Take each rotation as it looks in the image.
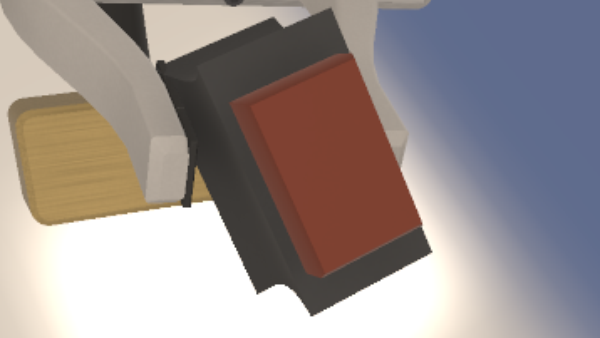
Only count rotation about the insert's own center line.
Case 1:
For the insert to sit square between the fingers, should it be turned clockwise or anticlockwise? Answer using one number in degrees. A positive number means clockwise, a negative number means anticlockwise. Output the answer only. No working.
23
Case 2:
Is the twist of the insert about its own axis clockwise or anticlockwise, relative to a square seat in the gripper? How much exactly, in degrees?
Anticlockwise, 23°
